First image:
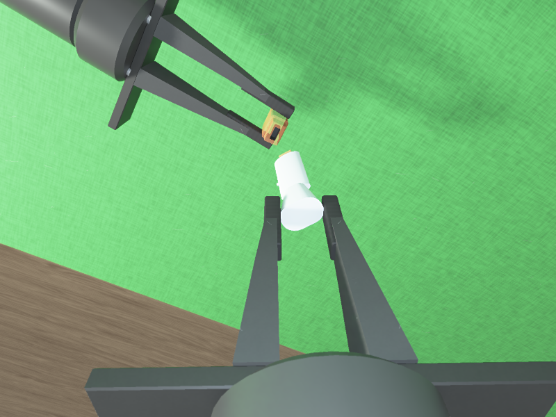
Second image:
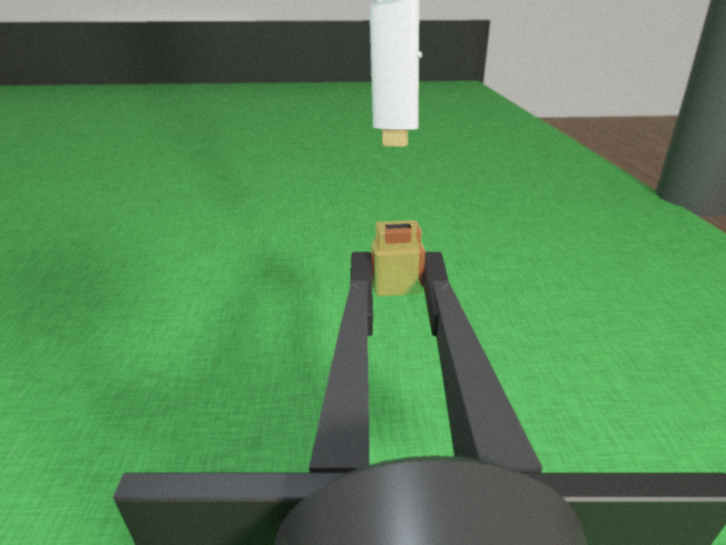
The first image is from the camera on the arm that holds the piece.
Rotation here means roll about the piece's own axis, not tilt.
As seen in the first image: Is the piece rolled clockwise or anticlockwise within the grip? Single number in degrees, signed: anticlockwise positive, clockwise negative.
28
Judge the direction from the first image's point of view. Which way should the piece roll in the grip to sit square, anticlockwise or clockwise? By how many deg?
Clockwise, 28°
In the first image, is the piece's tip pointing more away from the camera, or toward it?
Away
